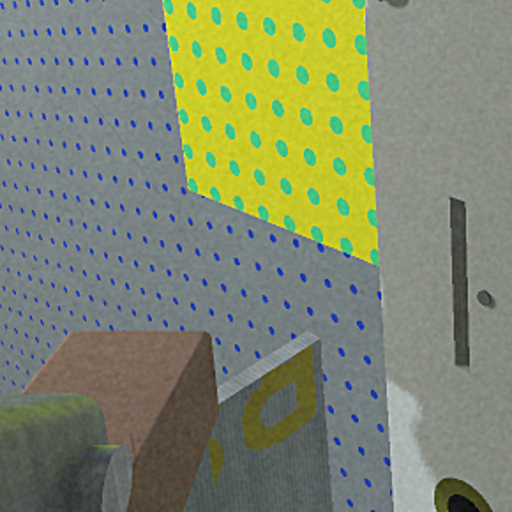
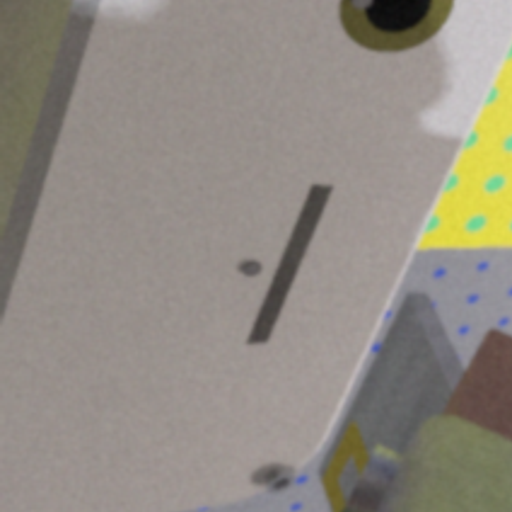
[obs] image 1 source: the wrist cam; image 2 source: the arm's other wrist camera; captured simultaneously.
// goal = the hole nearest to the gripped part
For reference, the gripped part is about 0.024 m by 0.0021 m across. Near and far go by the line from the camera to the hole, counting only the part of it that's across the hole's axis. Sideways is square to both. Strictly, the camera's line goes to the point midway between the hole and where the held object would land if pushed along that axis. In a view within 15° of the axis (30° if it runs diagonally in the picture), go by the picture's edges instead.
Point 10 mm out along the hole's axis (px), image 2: (311, 328)
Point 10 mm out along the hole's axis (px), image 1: (406, 322)
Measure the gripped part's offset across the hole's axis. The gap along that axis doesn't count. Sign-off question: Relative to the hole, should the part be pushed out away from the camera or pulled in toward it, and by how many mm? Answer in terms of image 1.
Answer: In toward the camera, 4 mm
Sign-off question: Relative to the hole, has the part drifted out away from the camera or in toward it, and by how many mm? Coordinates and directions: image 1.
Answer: Out away from the camera, 4 mm
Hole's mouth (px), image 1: (460, 286)
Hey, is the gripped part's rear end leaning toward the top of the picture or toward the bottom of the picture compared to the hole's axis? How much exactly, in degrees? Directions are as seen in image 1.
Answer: Down, 1°
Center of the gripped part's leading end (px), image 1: (321, 425)
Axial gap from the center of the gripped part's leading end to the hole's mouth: 24 mm
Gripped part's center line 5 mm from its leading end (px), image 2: (385, 420)
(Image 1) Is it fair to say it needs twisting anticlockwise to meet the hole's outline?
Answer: Yes
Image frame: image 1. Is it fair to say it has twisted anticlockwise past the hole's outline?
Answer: No
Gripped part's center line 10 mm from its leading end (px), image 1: (250, 478)
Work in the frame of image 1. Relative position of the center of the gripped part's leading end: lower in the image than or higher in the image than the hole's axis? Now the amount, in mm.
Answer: Lower, 4 mm
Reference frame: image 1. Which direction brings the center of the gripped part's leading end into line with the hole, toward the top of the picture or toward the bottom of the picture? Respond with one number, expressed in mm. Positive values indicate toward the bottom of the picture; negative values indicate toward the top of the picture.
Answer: -4
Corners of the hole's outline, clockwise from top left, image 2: (311, 184), (334, 185), (267, 343), (245, 344)
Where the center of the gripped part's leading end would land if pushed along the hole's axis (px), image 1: (459, 328)
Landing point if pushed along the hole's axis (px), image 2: (308, 226)
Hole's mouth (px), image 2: (288, 267)
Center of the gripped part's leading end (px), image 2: (370, 382)
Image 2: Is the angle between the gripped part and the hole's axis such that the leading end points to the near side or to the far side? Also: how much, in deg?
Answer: Far side, 1°
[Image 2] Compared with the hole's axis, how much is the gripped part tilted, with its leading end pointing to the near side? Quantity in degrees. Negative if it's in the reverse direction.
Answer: -1
